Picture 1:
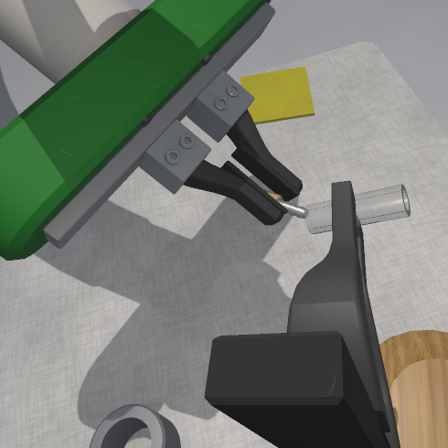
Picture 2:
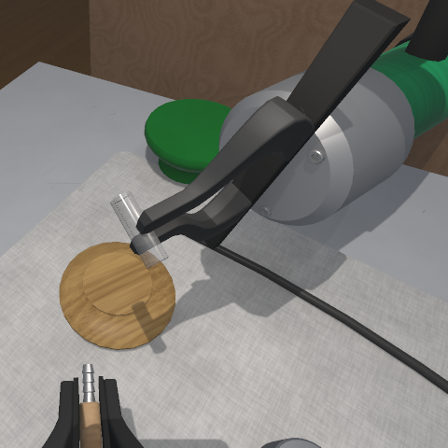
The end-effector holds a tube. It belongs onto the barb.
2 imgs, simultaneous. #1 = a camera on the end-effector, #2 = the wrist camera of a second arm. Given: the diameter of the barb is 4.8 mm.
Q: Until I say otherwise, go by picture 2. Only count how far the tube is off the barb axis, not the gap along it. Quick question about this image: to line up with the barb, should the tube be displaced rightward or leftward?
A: It should be displaced leftward.
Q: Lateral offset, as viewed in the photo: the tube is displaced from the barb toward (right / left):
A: Right
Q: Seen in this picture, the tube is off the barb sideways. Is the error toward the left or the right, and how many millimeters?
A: Toward the right, 28.8 mm
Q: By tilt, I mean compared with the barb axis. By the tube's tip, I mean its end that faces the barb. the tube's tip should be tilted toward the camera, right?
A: yes
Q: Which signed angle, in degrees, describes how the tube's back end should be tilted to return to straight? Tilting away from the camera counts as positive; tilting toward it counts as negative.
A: +17.1°
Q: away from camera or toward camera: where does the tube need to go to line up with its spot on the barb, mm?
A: away from camera, 38.1 mm
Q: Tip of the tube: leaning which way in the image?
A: Right
